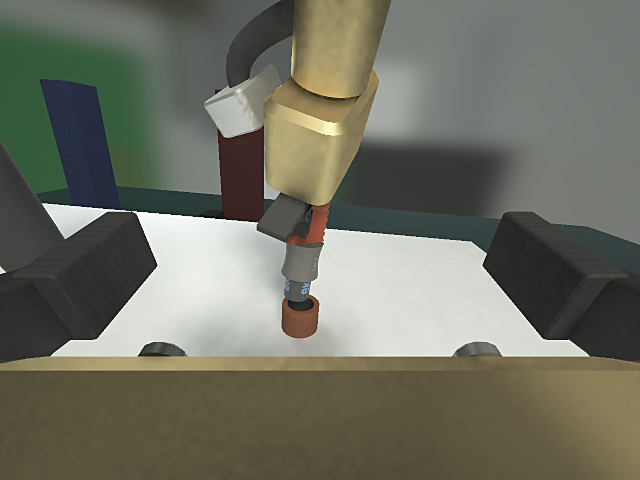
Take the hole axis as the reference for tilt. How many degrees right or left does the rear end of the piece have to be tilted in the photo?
6° left.
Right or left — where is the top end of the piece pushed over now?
It is pushed over to the right.
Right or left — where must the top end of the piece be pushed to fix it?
It must be pushed to the left.
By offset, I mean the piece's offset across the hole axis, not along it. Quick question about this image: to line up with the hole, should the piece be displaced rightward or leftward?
It should be displaced rightward.
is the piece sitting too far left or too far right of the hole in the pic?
too far left
